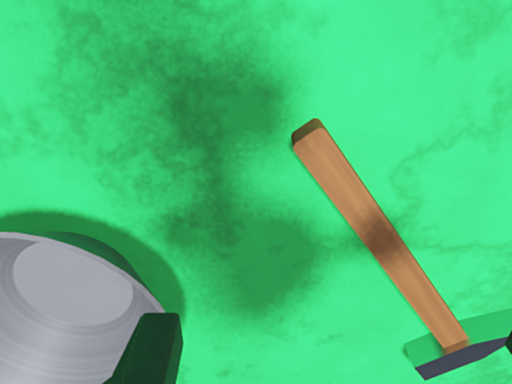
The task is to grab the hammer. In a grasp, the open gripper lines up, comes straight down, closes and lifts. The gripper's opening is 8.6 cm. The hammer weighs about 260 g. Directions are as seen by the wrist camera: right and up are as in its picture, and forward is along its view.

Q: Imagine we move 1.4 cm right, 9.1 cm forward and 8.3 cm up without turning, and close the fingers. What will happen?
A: The fingers miss it, and close on air.

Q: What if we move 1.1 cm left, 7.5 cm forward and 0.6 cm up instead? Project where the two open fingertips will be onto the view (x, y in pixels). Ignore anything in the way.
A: (191, 254) and (374, 254)

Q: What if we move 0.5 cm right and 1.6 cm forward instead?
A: (207, 309) and (489, 309)
